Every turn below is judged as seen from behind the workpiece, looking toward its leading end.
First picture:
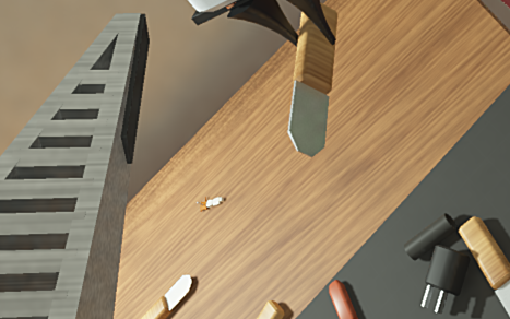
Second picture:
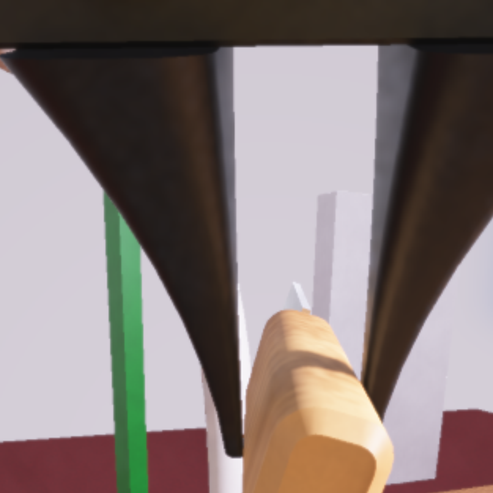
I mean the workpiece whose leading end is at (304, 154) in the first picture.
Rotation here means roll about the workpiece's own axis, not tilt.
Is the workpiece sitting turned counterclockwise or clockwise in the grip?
Clockwise

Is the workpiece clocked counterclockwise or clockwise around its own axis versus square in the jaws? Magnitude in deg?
Clockwise, 17°
